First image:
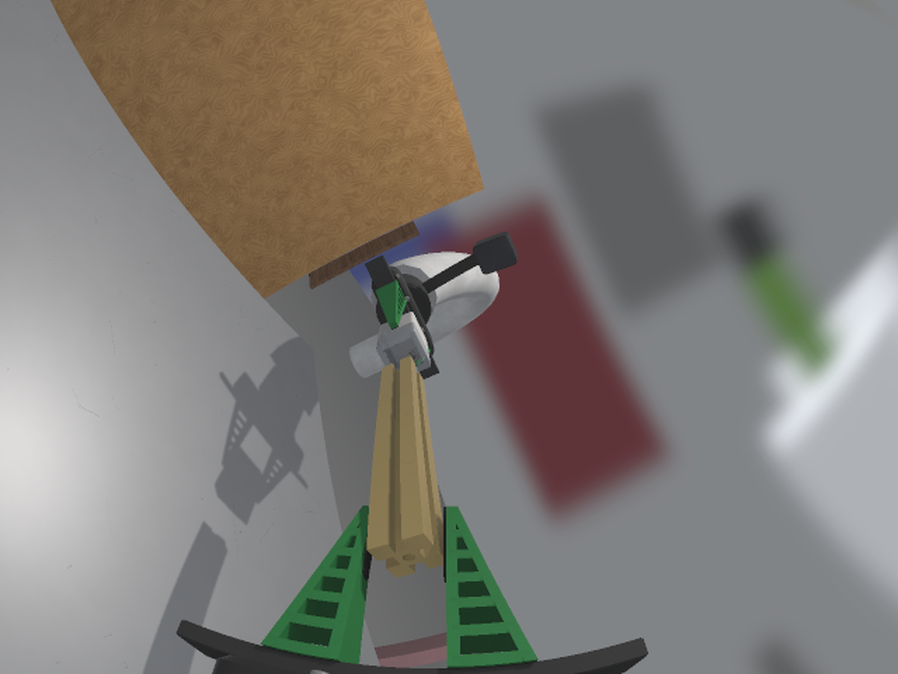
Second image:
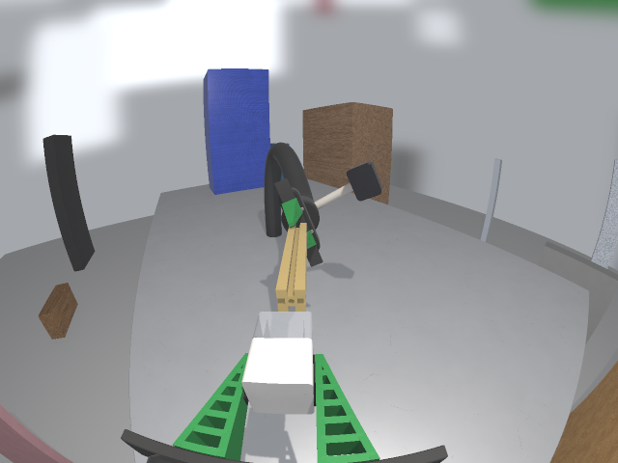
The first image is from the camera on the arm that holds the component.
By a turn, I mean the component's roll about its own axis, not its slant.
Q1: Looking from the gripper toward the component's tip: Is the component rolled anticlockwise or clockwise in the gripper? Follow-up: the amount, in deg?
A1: anticlockwise, 21°
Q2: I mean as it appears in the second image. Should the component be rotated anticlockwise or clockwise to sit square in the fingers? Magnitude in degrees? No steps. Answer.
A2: anticlockwise, 21°
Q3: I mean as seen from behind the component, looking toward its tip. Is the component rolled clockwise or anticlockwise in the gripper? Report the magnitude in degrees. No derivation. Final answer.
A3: anticlockwise, 21°
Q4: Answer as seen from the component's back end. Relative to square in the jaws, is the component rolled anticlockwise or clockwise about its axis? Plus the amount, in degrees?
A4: anticlockwise, 21°
